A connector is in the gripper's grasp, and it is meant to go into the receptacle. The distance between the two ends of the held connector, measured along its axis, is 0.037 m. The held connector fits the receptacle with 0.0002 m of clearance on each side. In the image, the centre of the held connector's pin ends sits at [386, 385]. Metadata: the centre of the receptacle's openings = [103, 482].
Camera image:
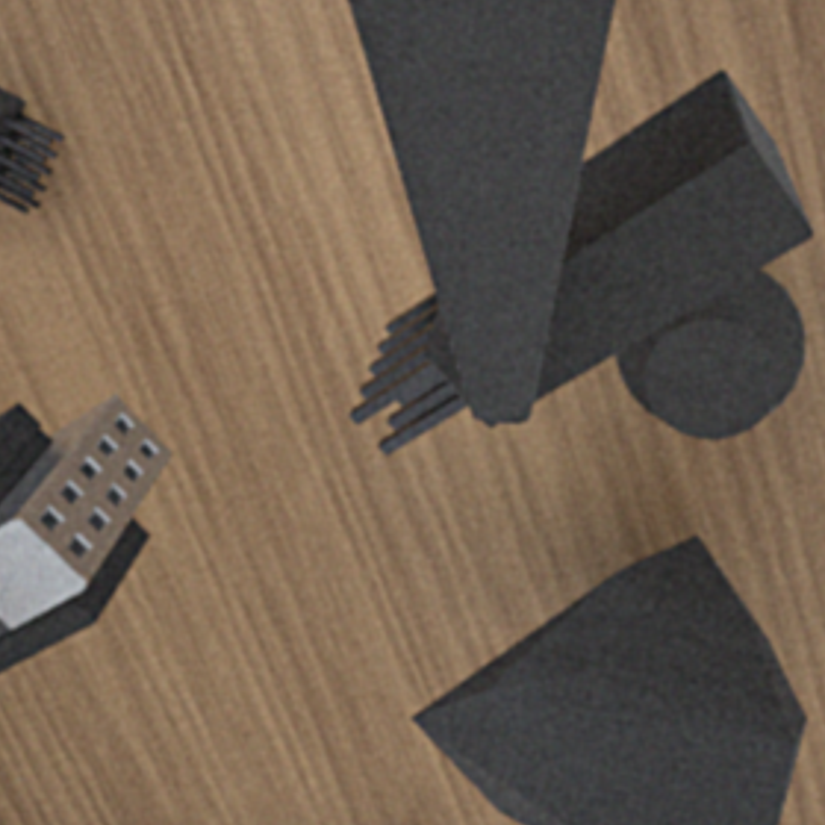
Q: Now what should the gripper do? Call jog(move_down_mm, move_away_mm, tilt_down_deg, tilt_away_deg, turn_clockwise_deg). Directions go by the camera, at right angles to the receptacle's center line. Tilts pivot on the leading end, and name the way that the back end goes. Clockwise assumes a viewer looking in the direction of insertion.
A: jog(-5.1, -1.9, 3, -1, 0)

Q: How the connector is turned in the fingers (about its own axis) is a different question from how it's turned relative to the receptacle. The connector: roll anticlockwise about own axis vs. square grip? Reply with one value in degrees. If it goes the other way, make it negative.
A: 0

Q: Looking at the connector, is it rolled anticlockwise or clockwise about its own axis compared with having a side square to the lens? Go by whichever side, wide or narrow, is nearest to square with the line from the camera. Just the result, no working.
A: Anticlockwise

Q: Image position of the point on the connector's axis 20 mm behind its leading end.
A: [578, 262]

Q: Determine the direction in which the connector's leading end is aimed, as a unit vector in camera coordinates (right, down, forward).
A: [-0.79, 0.52, 0.33]

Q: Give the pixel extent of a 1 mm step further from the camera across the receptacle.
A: 8.2

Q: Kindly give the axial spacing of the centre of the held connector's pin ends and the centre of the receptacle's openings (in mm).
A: 30.1

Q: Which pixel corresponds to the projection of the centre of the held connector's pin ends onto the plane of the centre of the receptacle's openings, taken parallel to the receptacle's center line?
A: [143, 522]

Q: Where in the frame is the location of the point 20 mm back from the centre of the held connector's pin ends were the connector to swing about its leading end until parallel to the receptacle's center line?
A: [583, 274]

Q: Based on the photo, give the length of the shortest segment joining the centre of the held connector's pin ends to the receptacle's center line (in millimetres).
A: 5.5
